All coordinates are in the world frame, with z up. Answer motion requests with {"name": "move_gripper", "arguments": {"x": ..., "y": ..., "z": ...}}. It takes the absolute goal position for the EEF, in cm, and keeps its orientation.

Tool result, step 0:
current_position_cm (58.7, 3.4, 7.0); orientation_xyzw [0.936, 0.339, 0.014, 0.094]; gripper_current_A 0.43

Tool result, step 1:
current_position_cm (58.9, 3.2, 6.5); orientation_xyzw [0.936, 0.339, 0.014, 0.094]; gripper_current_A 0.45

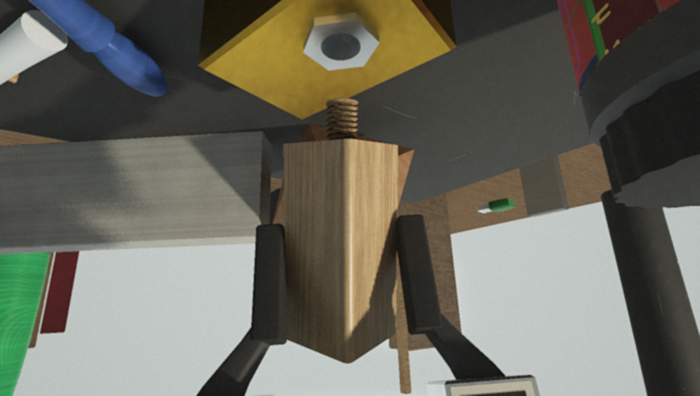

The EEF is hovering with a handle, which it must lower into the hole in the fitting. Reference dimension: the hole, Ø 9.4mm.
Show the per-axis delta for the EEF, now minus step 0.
(0.2, -0.2, -0.5)

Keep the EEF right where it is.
{"name": "move_gripper", "arguments": {"x": 58.9, "y": 3.2, "z": 6.5}}

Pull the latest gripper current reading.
0.45 A
